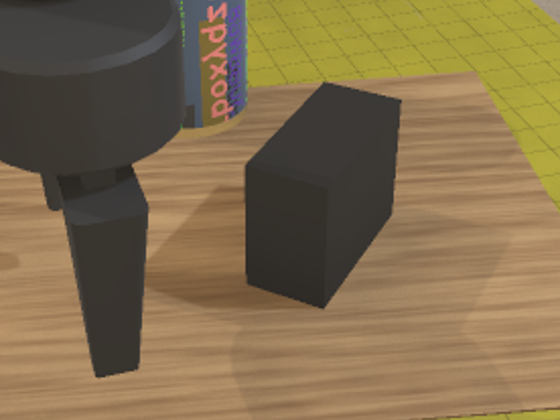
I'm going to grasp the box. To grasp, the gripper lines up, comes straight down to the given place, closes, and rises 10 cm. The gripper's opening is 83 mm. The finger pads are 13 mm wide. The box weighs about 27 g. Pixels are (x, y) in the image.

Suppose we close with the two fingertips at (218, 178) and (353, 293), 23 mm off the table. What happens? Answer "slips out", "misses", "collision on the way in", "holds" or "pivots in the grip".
holds
